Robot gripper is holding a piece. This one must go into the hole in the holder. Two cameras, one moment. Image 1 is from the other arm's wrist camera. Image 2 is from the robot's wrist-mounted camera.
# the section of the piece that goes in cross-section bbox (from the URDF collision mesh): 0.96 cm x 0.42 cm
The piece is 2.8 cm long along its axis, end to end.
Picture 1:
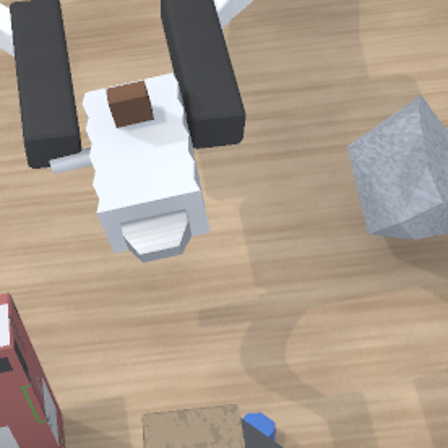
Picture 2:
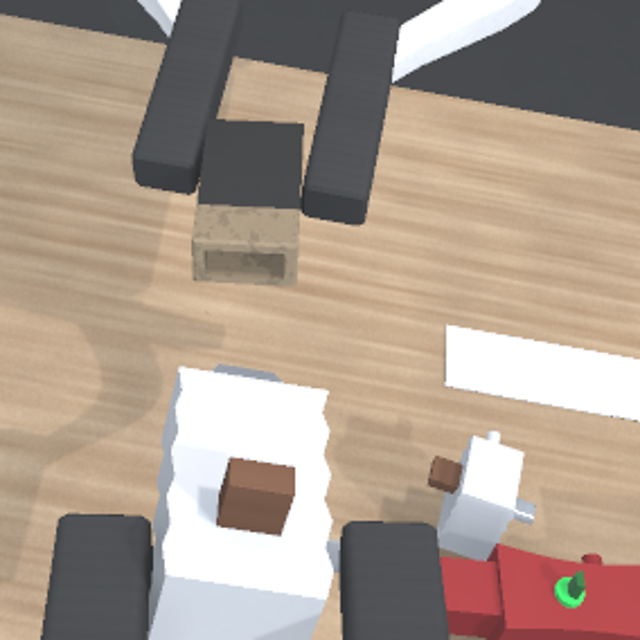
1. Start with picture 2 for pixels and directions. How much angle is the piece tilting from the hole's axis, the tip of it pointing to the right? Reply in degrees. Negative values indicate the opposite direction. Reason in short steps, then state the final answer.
Tip at (244, 376)
20 mm back along its center line: (237, 539)
If it were straight, that would be at (230, 542)
The difference has a component of 7.3 px to the right
At about 10.78 px/mm, that's 7.3 / 10.78 = 0.7 mm
Its rear end leans asin(0.7 / 20) = 2° that way, so its tip points to the left
Answer: -2
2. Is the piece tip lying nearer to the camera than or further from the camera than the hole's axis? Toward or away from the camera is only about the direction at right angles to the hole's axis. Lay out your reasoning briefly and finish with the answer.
Picture 2: tip at (244, 376), hole at (244, 264)
Picture 1: tip at (160, 254), hole at (189, 418)
Let g be the gap along the axis, d the offset away from picture 2's camera, and s the offset to the right in picture 2
s ≈ 1.1 mm
In picture 2 it looks 11.6 mm out along the axis: 0.71 g + 0.71 d = 11.6
In picture 1 it looks 23.6 mm out along the axis: 0.93 g - 0.38 d + 0.01 s = 23.6
Solving: g = 22.7 mm, d = -6.4 mm
Answer: nearer
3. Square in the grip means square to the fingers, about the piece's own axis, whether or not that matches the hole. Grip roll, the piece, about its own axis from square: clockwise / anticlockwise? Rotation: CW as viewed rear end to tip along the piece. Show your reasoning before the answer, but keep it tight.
Across its tip, its midline runs from (217, 371) to (271, 380)
Square in the fingers, that would run from (216, 375) to (271, 377)
So it's rolled about 11° clockwise
Answer: clockwise
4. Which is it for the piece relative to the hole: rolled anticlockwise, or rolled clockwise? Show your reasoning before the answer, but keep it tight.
Across its tip, its midline runs from (217, 371) to (271, 380)
Matched to the hole, that would run from (216, 375) to (271, 377)
So it's rolled about 10° clockwise
Answer: clockwise
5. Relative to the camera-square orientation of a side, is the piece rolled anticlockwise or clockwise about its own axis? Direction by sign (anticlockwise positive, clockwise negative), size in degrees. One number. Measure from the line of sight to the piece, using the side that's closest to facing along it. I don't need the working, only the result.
-9
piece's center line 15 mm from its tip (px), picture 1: (146, 171)
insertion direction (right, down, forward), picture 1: [0.13, 0.82, -0.55]
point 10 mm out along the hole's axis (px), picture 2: (238, 325)
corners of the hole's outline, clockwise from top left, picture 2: (204, 249), (285, 254), (284, 279), (204, 275)
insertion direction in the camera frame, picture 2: [0.09, -0.61, 0.79]
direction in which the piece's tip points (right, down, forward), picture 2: [0.06, -0.59, 0.80]
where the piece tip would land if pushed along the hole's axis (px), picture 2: (256, 227)
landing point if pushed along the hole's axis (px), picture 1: (180, 400)
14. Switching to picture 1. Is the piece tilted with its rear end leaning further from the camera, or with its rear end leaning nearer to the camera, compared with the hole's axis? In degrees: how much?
2° nearer
